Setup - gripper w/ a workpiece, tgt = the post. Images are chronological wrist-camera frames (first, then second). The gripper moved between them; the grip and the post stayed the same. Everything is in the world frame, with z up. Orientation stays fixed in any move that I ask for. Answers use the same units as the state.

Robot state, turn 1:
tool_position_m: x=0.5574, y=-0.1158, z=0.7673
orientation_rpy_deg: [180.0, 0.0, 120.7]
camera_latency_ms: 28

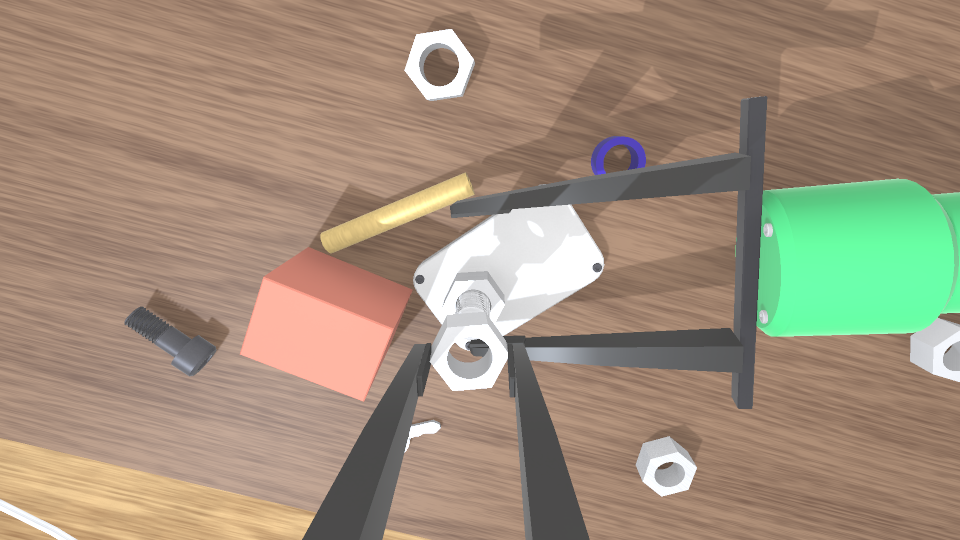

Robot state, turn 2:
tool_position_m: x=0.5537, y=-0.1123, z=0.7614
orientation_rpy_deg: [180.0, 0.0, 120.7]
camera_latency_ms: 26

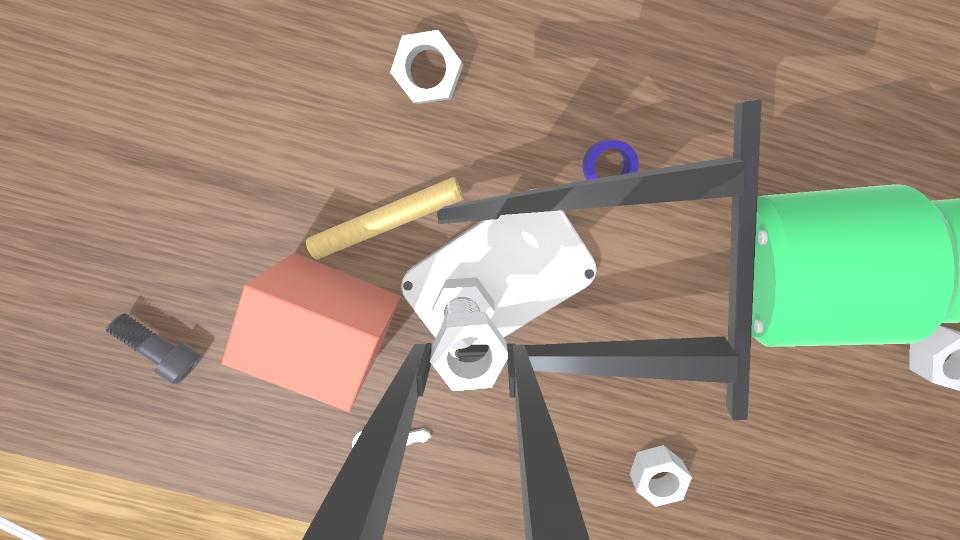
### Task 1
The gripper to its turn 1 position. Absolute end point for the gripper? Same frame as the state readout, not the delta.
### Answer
x=0.5574, y=-0.1158, z=0.7673
